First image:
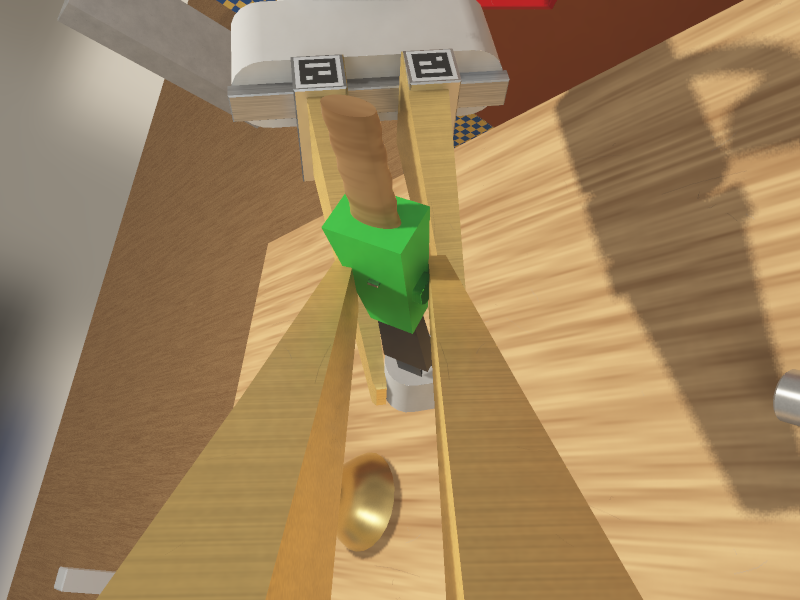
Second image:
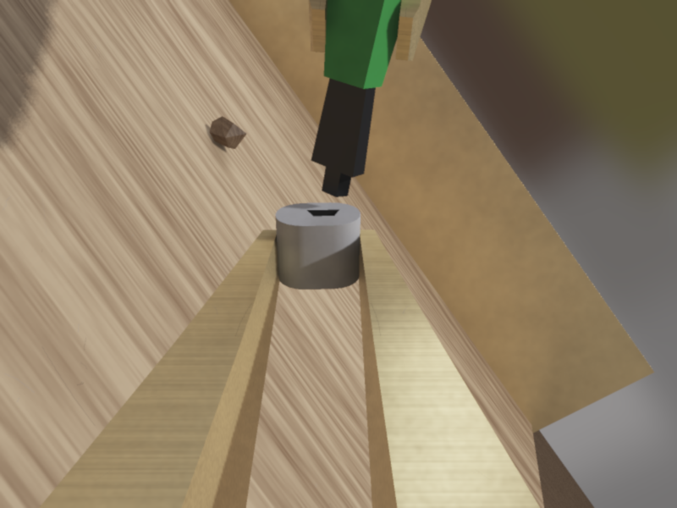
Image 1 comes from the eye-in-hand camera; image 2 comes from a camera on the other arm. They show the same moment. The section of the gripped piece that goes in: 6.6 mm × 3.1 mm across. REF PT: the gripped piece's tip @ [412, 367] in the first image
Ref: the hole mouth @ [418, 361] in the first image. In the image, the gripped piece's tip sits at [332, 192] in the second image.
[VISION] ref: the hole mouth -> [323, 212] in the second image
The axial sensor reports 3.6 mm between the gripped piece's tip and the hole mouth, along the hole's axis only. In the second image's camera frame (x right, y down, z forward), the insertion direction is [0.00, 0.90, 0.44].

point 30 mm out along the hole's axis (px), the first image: [426, 296]
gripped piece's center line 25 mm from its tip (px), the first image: [399, 314]
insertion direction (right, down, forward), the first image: [-0.04, 0.55, 0.83]
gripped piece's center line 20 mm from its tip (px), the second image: [347, 108]
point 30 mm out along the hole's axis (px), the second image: [322, 78]
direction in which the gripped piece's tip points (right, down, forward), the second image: [-0.17, 0.88, 0.45]
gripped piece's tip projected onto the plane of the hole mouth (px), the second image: [332, 207]
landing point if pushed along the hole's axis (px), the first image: [412, 374]
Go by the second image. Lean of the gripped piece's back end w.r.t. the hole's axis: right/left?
right
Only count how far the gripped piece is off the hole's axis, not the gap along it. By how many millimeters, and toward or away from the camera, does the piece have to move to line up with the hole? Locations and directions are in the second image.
3.5 mm toward the camera.
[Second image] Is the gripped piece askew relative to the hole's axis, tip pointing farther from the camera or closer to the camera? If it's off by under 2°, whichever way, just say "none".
none
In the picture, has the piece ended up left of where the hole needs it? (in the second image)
No
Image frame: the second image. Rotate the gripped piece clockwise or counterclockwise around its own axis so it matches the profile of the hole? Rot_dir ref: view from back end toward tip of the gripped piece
counterclockwise
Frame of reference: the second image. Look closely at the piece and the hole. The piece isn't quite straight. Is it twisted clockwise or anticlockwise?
clockwise
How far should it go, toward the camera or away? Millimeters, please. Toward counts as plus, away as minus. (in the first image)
-3.9 mm
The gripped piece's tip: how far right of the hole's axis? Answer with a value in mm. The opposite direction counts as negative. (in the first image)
-1.1
